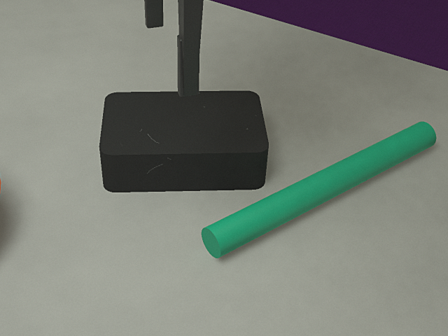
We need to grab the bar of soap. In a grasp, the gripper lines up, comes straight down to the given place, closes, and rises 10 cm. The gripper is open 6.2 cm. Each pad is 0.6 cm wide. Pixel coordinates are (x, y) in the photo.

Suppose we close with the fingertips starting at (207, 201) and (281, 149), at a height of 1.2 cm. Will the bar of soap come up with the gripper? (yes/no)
no
